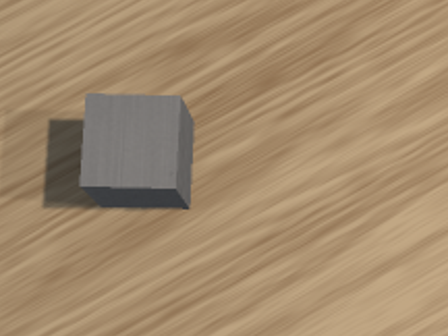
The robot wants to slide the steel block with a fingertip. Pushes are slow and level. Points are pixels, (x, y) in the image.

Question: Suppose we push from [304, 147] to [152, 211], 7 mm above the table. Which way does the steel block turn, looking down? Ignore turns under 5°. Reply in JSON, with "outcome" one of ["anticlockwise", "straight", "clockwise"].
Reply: {"outcome": "clockwise"}
